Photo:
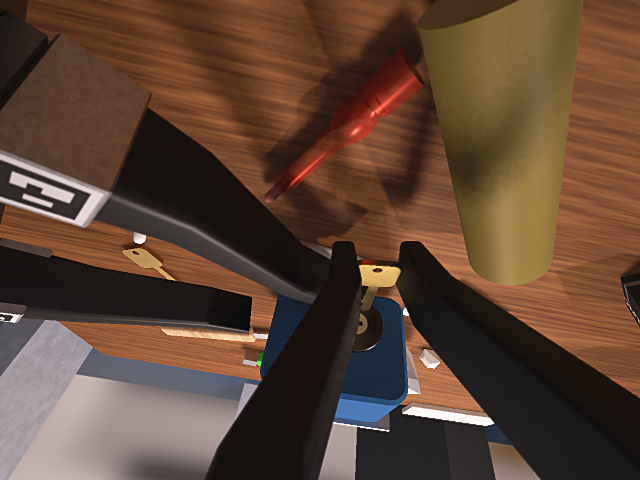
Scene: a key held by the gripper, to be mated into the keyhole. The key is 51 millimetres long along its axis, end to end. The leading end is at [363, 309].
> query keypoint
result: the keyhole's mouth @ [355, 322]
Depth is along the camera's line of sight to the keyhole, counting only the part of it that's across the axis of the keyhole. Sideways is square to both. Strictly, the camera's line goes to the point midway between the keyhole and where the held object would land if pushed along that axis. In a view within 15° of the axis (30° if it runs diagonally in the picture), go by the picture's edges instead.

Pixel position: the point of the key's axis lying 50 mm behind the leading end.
[378, 264]

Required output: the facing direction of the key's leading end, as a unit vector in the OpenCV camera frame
[-0.01, 0.55, 0.83]

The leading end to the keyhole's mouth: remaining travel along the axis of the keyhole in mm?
0 mm

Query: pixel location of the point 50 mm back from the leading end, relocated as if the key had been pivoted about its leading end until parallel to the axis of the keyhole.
[383, 254]

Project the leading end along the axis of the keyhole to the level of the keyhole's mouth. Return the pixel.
[363, 309]

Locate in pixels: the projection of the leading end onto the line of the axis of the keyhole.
[356, 322]

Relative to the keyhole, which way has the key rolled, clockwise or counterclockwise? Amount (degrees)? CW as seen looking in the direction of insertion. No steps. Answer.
counterclockwise, 3°

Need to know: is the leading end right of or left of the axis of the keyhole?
right

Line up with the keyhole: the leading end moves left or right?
left

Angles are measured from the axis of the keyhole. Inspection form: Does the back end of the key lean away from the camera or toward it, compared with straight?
The back end leans 7° toward the camera.

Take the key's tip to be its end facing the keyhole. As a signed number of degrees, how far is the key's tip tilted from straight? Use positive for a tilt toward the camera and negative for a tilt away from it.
-7°

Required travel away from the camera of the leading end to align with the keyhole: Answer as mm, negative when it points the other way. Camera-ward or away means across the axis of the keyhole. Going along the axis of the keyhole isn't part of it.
-9
